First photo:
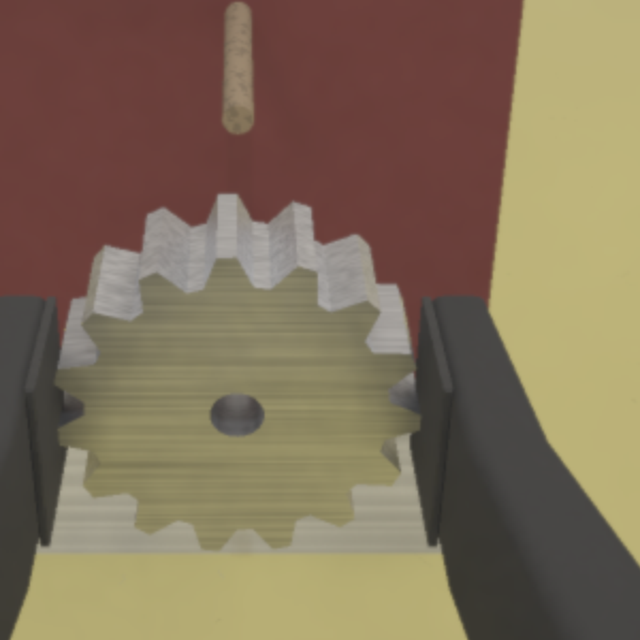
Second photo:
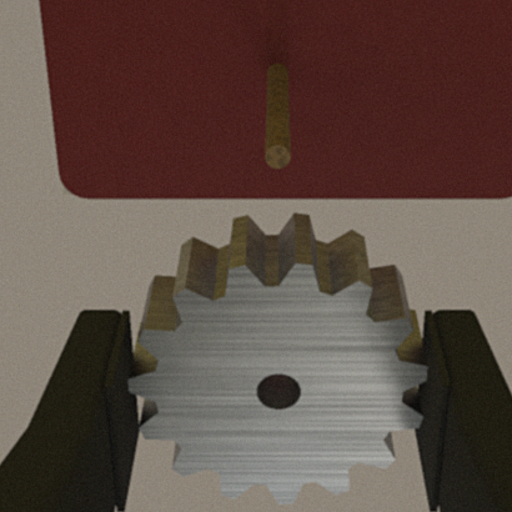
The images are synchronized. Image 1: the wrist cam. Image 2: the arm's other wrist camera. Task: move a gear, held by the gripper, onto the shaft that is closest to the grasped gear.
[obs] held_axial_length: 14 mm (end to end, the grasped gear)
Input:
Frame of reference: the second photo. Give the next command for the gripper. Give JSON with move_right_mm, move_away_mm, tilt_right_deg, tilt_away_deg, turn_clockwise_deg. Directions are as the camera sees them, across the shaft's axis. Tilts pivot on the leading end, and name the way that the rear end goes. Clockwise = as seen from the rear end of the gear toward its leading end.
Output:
{"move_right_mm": -0.1, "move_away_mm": 0.0, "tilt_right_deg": 0, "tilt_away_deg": 0, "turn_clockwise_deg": 0}
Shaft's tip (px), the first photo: (238, 119)
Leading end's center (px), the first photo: (237, 343)
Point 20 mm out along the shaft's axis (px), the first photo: (237, 174)
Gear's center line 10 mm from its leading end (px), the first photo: (237, 393)
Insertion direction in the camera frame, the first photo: [0.00, -0.47, 0.88]
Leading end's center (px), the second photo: (278, 334)
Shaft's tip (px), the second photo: (277, 157)
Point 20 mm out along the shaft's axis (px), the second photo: (278, 200)
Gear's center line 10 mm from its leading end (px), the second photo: (278, 374)
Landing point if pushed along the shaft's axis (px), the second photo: (278, 156)
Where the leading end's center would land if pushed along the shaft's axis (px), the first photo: (237, 119)
